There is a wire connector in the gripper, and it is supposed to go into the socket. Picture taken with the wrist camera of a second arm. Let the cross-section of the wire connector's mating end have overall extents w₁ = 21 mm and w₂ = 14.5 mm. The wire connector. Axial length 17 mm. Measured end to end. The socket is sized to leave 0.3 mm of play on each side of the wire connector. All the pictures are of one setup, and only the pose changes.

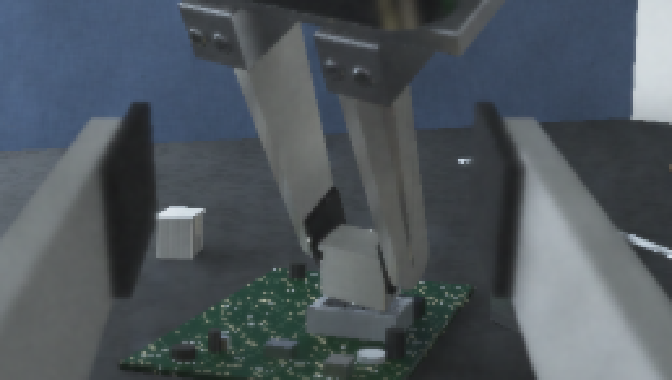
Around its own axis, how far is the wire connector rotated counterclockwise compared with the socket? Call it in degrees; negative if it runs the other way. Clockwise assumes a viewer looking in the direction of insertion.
-6.5

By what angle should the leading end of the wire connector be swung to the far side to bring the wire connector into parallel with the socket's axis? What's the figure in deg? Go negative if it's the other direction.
-15.9

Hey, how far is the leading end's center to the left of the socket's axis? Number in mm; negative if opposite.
-0.2

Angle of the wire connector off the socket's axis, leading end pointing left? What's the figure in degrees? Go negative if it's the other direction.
1.8

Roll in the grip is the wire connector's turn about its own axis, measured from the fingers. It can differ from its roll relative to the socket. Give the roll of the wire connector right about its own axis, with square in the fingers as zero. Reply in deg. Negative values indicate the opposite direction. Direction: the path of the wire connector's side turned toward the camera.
9.4
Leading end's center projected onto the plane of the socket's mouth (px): [361, 302]
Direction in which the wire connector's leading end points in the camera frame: [-0.02, 0.91, 0.41]
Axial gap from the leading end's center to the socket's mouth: 3.1 mm

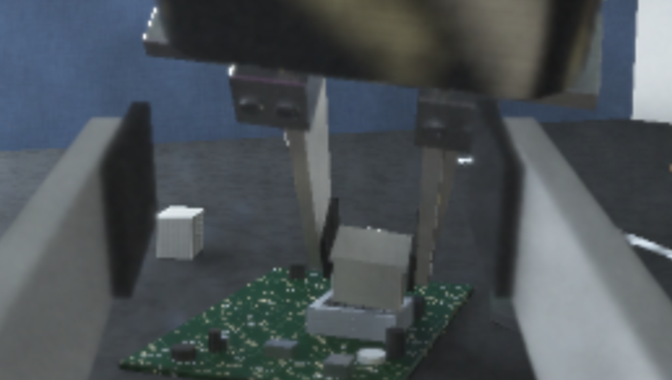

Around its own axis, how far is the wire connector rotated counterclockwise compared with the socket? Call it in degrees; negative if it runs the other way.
8.0

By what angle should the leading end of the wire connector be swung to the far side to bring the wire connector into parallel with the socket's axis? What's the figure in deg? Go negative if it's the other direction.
-25.8

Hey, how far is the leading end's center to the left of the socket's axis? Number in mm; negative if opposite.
-2.6

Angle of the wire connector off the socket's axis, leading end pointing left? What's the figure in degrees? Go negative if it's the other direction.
2.6

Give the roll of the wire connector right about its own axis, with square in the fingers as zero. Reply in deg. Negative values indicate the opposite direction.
0.0
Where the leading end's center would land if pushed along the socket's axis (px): [369, 304]
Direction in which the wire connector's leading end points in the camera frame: [-0.02, 0.83, 0.56]
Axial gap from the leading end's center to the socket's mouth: 4.1 mm

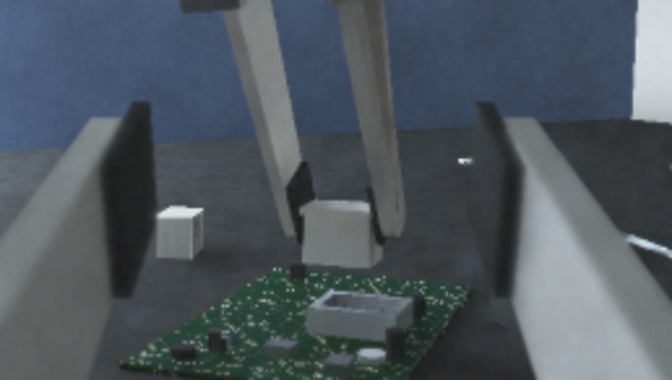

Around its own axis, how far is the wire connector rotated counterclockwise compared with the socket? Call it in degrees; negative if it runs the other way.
1.8

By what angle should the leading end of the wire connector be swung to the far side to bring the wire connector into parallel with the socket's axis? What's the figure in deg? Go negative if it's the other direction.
0.0

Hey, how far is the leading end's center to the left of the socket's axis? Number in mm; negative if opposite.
5.6

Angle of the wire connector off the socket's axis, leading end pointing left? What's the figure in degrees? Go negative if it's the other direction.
0.0

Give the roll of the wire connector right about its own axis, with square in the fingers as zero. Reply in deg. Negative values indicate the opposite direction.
1.8
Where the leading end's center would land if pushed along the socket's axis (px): [342, 298]
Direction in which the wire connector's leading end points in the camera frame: [0.00, 0.99, 0.14]
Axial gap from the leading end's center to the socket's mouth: 11.6 mm

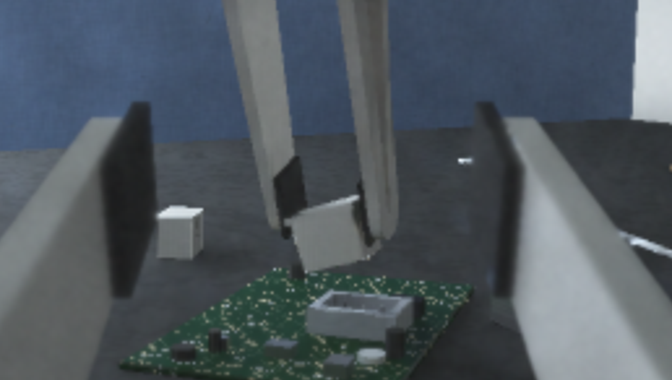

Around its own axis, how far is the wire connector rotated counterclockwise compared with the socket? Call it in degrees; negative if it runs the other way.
-3.9

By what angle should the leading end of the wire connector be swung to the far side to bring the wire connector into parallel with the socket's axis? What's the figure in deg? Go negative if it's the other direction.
4.5

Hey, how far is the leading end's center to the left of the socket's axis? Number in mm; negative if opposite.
5.2

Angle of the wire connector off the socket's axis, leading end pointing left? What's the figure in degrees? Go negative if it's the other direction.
-17.7

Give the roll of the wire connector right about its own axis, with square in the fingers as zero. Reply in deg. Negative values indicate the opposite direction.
0.4
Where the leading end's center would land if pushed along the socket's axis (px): [343, 303]
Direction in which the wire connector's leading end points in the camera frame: [0.30, 0.95, 0.05]
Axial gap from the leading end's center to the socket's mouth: 13.0 mm

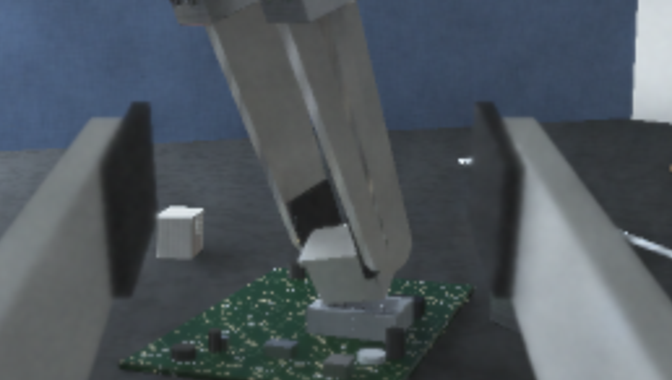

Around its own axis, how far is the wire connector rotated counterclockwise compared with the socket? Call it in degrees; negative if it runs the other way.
-1.7

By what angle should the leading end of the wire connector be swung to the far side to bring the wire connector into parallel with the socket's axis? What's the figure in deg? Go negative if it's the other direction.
-23.1

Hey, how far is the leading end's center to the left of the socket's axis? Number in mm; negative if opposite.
0.7

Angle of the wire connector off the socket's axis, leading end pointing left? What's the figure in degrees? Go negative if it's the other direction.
-18.9

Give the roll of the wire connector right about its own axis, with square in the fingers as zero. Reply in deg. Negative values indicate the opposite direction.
28.7
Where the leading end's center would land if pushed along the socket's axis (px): [358, 304]
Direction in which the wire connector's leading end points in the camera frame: [0.34, 0.81, 0.48]
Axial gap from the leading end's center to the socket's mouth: 5.5 mm

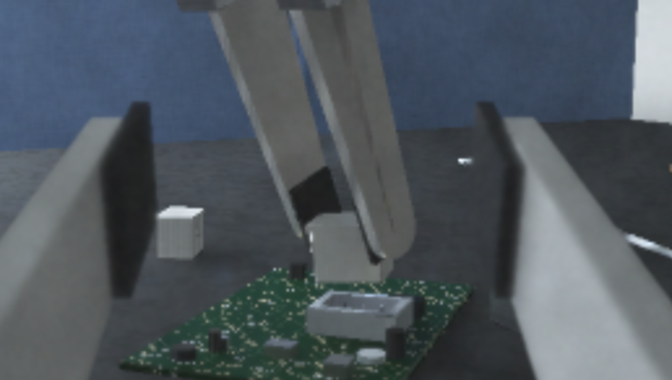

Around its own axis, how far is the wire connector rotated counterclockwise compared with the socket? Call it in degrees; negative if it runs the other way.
1.8

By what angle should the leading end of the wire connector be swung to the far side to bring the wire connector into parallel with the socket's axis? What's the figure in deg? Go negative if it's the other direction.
-4.0

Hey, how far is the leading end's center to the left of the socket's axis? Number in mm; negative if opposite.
1.9

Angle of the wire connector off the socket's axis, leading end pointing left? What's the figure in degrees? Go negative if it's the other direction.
-6.1

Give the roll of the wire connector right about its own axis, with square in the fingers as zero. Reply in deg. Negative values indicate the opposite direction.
29.1
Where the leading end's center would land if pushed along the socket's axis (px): [354, 305]
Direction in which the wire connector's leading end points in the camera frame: [0.11, 0.97, 0.21]
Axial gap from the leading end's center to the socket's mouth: 9.2 mm

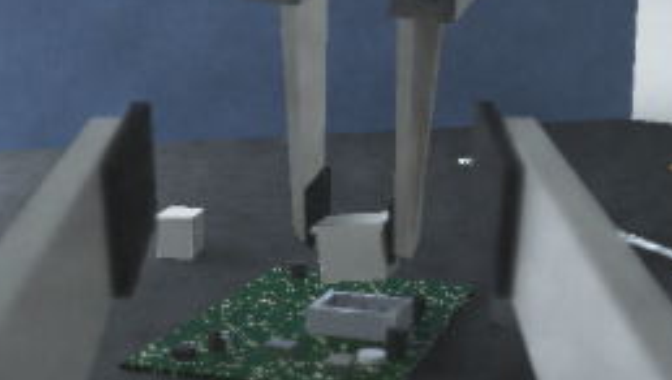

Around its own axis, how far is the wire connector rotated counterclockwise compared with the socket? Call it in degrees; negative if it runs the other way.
-0.9

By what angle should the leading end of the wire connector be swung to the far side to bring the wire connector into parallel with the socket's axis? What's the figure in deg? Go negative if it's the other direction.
-0.5

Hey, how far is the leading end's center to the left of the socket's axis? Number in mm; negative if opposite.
0.0

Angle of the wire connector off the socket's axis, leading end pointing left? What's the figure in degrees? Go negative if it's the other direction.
-7.9

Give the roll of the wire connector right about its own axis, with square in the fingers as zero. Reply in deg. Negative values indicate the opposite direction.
0.7
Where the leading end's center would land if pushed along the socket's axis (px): [360, 298]
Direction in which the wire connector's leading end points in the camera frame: [0.13, 0.98, 0.14]
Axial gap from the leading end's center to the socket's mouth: 7.5 mm

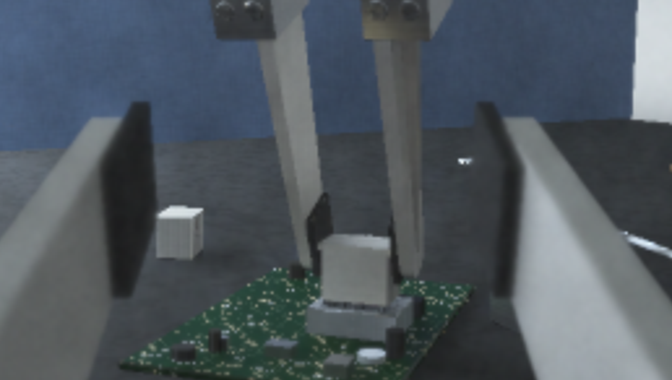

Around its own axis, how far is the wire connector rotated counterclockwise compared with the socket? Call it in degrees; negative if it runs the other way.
0.0

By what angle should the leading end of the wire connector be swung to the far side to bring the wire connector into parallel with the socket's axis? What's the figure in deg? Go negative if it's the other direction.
0.0

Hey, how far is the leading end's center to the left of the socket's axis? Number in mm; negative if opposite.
0.0

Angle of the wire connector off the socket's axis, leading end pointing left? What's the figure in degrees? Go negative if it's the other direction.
0.0

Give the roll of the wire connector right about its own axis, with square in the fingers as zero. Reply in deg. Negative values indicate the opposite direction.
0.0
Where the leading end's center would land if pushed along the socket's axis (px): [360, 302]
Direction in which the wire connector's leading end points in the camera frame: [0.00, 0.99, 0.14]
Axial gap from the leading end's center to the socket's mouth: 1.6 mm
